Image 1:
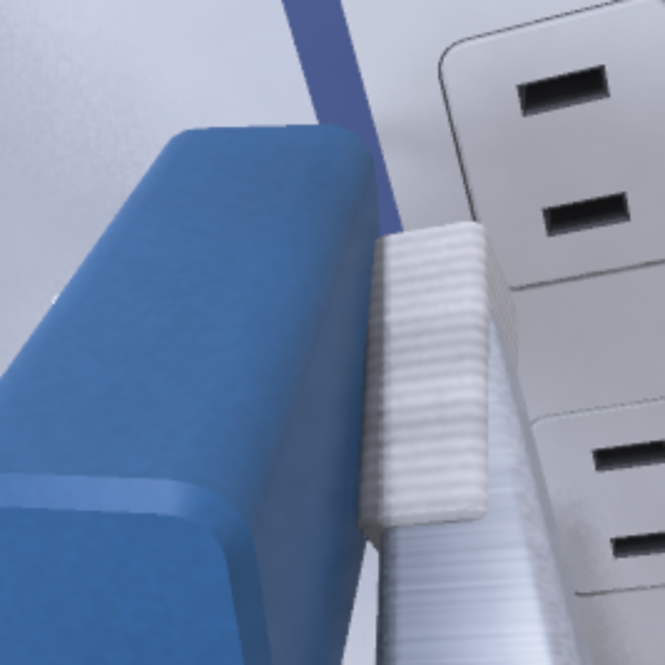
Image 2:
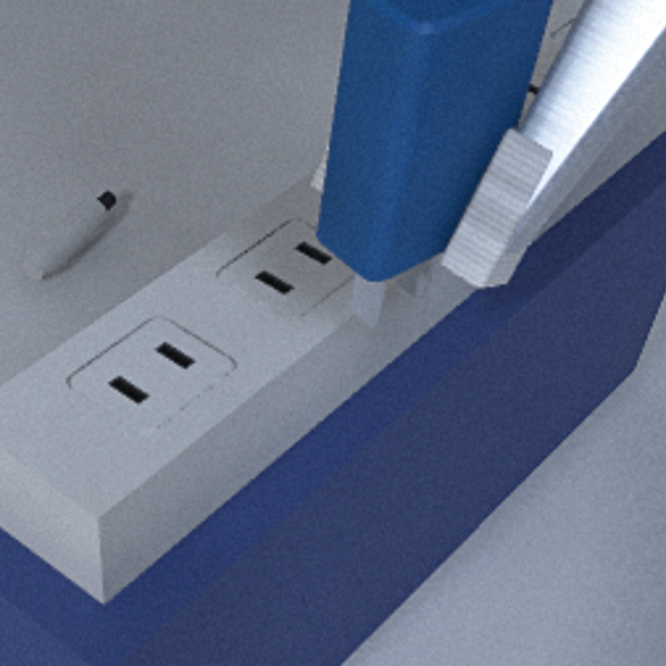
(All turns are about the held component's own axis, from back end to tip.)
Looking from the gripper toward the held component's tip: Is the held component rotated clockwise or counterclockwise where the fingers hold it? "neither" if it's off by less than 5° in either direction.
clockwise

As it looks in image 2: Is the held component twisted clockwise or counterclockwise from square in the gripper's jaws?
clockwise

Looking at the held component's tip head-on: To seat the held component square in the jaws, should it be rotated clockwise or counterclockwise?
clockwise
